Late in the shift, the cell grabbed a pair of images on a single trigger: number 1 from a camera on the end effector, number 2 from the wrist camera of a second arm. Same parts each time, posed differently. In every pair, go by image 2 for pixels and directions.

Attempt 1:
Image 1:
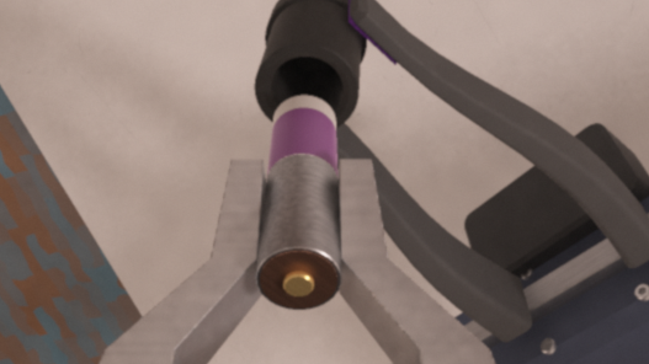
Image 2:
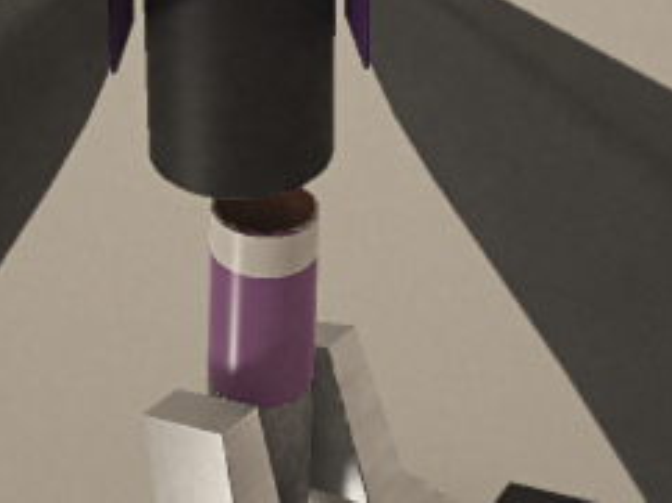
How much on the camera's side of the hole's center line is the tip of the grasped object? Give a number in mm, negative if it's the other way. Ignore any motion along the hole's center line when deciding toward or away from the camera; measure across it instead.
+3.1
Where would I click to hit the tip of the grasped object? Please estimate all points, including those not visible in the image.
(265, 203)

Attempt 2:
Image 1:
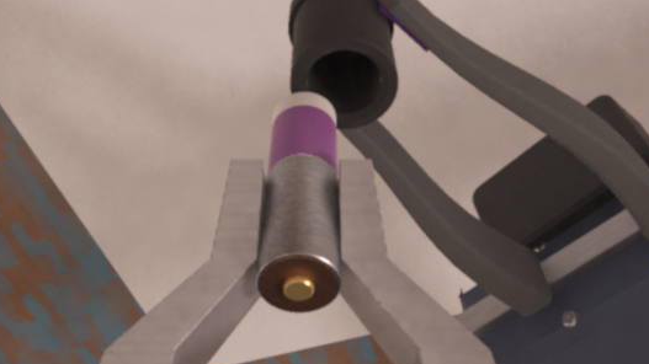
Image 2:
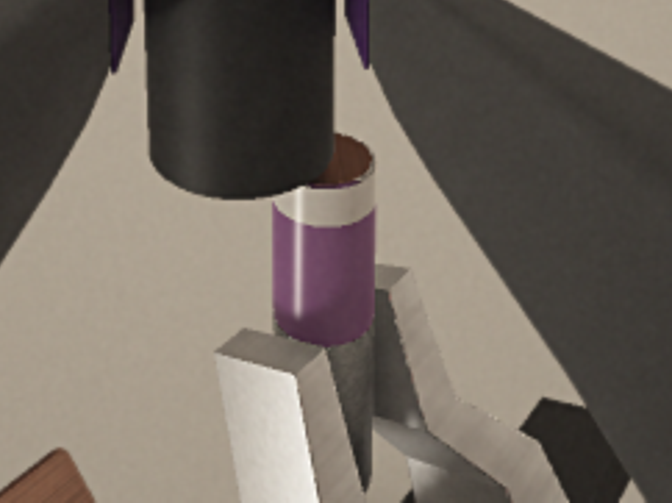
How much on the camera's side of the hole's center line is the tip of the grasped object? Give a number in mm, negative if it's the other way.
-2.3
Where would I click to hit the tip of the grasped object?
(324, 156)
